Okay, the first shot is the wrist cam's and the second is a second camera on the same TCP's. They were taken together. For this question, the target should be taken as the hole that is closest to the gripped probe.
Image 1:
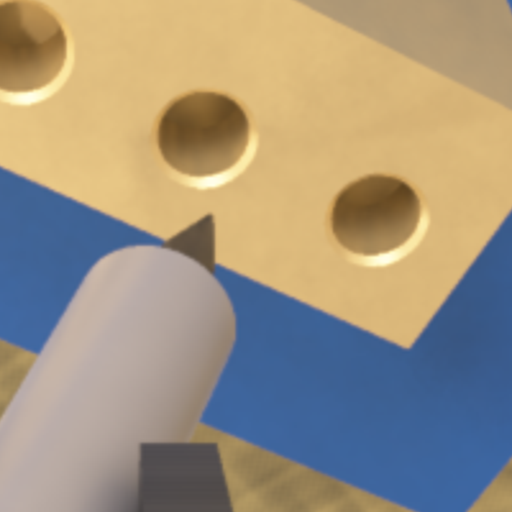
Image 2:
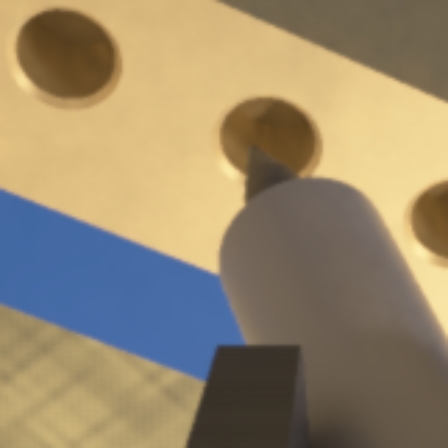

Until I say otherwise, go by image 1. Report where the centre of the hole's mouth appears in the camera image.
(204, 138)
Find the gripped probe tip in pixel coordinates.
(210, 217)
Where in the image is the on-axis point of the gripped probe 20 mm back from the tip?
(137, 353)
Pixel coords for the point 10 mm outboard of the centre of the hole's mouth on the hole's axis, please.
(210, 199)
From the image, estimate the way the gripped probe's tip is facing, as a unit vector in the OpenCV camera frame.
[0.31, -0.66, 0.69]
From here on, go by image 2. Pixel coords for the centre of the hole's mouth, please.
(267, 144)
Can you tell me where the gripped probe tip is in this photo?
(252, 149)
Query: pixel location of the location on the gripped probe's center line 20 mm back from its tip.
(321, 291)
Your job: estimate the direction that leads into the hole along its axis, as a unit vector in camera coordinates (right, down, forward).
[0.00, -0.68, 0.74]
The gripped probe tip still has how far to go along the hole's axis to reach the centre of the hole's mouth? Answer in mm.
6.6 mm
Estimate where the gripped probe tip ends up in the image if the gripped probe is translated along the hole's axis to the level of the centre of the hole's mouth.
(259, 105)
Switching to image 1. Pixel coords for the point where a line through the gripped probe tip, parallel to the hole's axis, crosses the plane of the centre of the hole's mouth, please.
(205, 177)
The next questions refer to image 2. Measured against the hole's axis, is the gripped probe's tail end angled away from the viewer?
no
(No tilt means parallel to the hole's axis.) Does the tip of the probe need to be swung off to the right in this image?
Yes.
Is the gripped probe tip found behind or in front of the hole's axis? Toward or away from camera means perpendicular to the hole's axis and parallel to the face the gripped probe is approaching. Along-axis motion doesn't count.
in front
